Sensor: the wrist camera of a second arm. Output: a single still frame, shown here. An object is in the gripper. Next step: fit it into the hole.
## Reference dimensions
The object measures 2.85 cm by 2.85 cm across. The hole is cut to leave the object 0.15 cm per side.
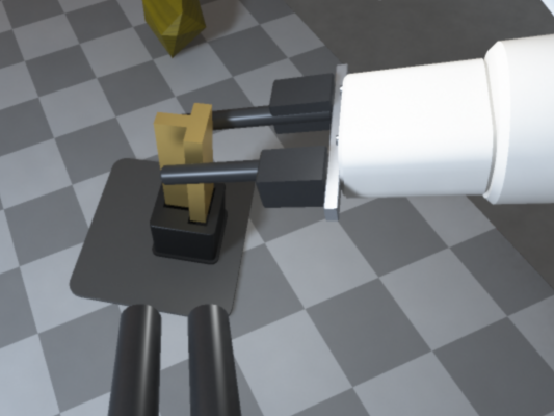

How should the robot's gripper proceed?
It's lined up and straight, so push it straight in.
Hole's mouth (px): (188, 203)
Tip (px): (188, 201)
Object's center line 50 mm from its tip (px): (183, 150)
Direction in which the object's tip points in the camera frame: [0.08, 0.53, 0.84]
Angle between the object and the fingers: 75 deg
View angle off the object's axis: 36 deg
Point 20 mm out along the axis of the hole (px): (186, 184)
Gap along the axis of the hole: 0.16 cm
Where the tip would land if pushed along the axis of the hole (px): (188, 203)
